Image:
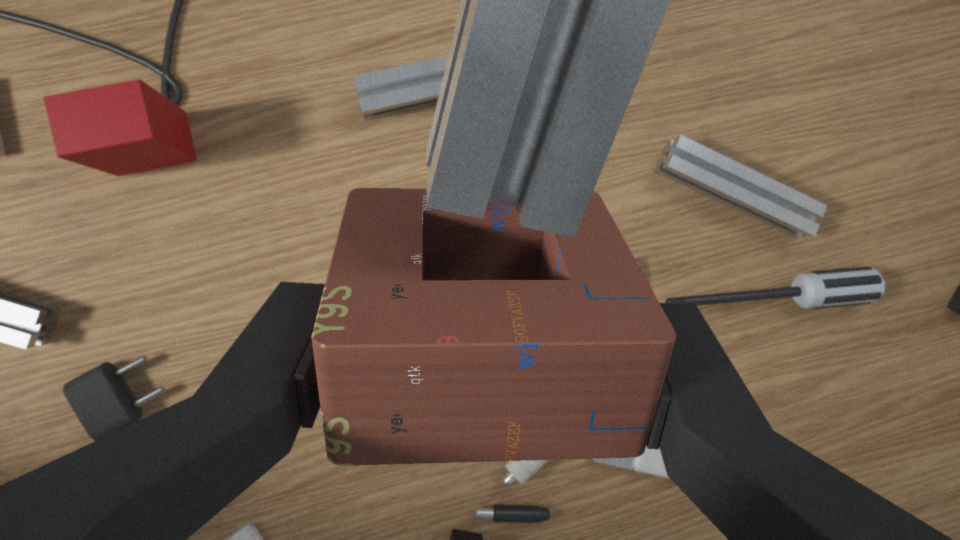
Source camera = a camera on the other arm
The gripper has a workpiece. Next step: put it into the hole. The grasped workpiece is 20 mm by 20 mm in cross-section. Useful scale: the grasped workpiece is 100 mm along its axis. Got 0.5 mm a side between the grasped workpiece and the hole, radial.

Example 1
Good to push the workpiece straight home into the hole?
No. Tilt the workpiece's tail end 13 deg left, pivoting on its tip. Shift the workpiece 2 mm away from the camera. Then push it straight in.

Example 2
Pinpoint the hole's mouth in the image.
(490, 242)

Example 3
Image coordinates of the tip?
(495, 188)

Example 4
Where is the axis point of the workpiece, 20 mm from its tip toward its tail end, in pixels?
(538, 49)

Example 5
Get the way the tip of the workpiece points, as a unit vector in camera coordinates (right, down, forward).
[-0.26, 0.82, 0.51]

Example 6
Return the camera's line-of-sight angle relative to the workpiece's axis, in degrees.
67 deg

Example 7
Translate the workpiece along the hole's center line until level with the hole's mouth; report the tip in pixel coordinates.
(491, 250)
